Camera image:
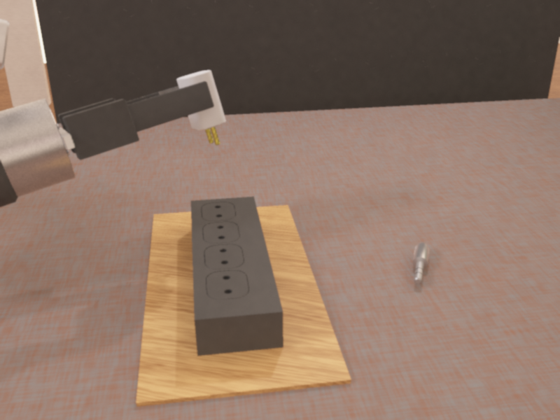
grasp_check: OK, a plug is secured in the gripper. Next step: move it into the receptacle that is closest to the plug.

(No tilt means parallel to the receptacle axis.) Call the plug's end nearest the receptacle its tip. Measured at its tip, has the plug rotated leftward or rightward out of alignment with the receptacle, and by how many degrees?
Rightward, 14°
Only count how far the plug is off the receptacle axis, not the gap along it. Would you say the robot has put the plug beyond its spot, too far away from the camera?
Yes
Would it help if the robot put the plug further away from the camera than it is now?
No
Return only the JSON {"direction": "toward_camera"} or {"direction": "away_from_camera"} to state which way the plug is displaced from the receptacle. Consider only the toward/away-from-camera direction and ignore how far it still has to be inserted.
{"direction": "away_from_camera"}
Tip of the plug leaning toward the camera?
Yes
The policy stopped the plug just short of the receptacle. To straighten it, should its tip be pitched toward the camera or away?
Its tip should be pitched away from the camera.
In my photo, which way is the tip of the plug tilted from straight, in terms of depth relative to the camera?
Toward the camera
